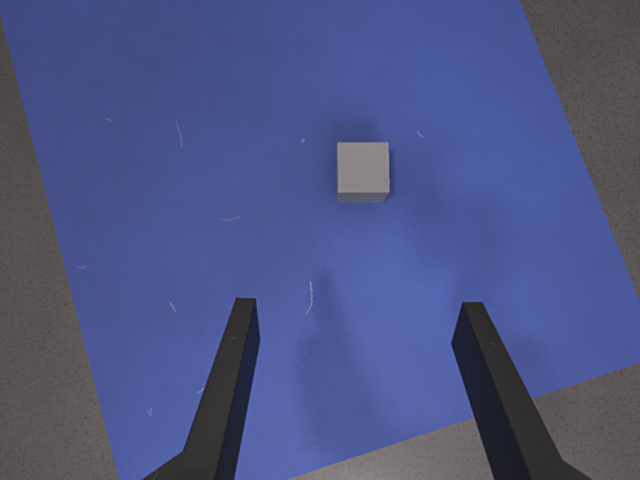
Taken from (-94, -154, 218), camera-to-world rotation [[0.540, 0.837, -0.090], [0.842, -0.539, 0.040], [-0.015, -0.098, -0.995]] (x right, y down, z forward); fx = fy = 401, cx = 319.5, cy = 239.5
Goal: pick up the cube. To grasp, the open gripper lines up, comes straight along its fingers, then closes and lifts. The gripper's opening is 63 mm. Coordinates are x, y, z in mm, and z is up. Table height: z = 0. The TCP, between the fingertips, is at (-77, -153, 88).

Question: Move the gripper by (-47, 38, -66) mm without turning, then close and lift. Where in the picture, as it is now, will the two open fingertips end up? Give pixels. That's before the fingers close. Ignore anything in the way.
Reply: (296, 184) and (423, 186)

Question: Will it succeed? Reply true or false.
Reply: true

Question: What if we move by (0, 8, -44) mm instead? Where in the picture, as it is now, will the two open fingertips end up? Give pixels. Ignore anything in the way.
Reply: (291, 299) and (439, 302)

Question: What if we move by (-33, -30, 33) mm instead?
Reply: (61, 285) and (319, 290)
